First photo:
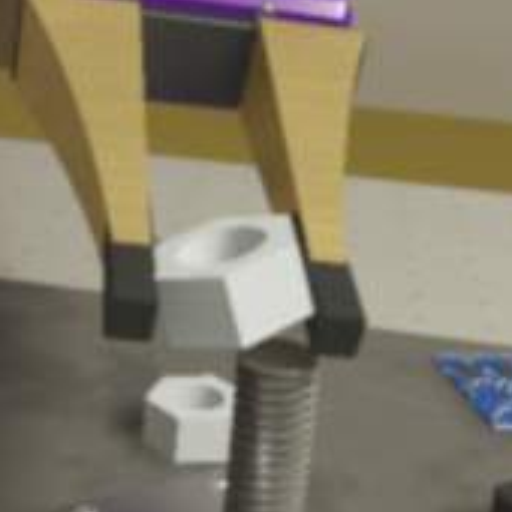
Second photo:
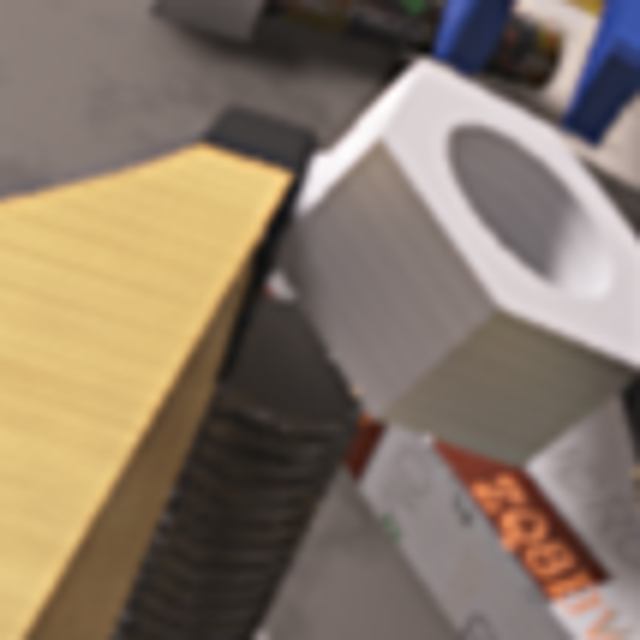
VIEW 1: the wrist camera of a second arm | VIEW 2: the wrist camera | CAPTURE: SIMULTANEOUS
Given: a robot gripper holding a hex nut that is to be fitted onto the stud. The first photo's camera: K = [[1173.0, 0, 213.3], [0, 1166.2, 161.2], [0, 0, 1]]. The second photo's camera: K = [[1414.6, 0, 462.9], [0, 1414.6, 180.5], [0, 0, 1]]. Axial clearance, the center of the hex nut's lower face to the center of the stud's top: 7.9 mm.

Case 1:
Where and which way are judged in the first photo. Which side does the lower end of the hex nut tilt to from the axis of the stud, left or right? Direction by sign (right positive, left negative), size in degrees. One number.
18
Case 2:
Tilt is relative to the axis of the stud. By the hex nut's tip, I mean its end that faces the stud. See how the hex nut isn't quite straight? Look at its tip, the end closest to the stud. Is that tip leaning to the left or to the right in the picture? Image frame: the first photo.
Right
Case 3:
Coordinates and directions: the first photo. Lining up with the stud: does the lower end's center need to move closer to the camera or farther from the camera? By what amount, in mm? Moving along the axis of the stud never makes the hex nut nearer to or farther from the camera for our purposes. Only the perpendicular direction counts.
farther, 2 mm
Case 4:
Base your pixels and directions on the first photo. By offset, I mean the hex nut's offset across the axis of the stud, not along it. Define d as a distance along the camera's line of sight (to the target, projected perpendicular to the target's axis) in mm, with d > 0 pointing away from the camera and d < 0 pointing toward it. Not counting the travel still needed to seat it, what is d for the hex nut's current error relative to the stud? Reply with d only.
-2
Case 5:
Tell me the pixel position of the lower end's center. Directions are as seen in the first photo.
(239, 313)
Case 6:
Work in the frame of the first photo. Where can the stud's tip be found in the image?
(278, 353)
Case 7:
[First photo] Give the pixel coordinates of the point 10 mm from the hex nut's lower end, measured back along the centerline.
(226, 263)
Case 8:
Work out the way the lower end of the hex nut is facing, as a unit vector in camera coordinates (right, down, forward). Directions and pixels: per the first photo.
[0.24, 0.93, 0.29]
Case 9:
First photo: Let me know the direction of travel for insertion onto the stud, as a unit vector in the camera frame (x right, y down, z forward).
[-0.08, 0.96, 0.26]
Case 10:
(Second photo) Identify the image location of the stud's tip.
(287, 352)
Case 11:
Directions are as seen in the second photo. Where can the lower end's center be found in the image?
(415, 313)
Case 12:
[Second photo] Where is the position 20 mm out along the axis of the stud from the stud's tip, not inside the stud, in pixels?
(372, 154)
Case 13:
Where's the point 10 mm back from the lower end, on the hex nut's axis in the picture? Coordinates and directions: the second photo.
(498, 236)
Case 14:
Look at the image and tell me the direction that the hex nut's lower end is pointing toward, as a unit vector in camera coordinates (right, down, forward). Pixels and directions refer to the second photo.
[-0.65, 0.63, 0.43]
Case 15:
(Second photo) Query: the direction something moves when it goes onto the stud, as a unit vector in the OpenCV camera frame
[-0.37, 0.79, 0.48]
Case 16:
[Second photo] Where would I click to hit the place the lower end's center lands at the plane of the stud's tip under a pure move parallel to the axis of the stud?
(380, 386)
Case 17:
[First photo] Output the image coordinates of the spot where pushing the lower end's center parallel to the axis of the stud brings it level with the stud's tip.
(236, 353)
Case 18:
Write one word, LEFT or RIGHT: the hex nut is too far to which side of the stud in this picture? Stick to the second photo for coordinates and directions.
RIGHT
